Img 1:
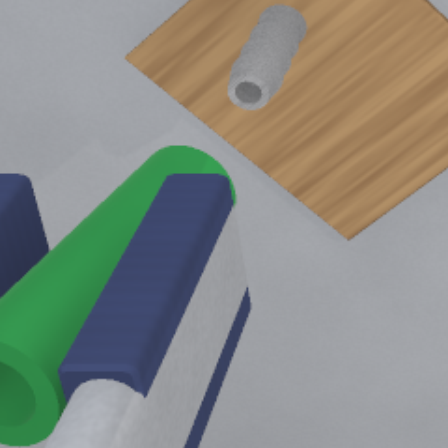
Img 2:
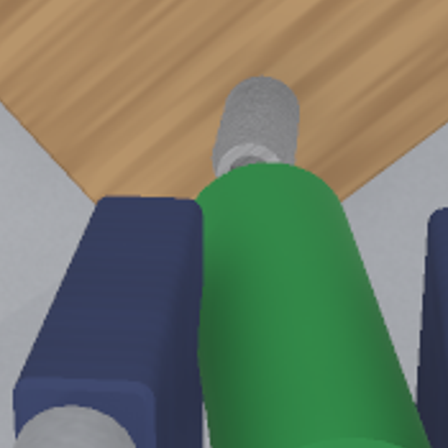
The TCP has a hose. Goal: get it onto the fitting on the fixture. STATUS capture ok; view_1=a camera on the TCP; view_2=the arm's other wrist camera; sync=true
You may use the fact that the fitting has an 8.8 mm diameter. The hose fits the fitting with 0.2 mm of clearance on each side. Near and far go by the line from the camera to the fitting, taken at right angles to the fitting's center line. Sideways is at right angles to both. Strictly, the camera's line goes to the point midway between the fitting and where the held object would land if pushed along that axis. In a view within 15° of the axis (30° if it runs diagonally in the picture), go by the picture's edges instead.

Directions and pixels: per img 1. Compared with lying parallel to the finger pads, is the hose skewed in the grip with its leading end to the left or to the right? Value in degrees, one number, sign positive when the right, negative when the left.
10
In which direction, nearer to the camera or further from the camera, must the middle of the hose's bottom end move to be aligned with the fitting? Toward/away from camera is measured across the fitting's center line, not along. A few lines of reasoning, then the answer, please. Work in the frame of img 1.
Img 1: leading end at x=190, y=188, fitting at x=248, y=92
Img 2: leading end at x=264, y=236, fitting at x=250, y=175
Let g be the gap along the axis, d the offset away from img 1's camera, and s the offset to the right in img 1
s ≈ -1.2 mm
In img 1 it looks 15.7 mm out along the axis: 0.62 g + 0.79 d = 15.7
In img 2 it looks 5.0 mm out along the axis: 0.34 g - 0.88 d - 0.33 s = 5.0
Solving: g = 21.4 mm, d = 3.1 mm
So: Nearer
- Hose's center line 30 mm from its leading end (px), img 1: x=57, y=329
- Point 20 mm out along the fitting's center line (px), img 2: x=236, y=251
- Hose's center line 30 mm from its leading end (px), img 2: x=315, y=437
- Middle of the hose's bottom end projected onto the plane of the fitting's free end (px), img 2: x=275, y=157
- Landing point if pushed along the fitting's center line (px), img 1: x=234, y=103
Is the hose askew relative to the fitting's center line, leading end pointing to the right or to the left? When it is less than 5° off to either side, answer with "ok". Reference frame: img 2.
Left
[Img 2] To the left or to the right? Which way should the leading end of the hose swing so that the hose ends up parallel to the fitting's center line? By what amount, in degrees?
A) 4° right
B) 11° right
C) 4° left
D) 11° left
B
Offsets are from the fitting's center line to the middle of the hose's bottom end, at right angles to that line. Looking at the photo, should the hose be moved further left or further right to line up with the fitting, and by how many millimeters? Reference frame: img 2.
Further left, 2.3 mm
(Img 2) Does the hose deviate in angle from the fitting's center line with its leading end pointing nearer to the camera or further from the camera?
Nearer
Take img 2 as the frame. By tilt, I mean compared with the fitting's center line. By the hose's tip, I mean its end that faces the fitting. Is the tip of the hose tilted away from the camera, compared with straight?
No
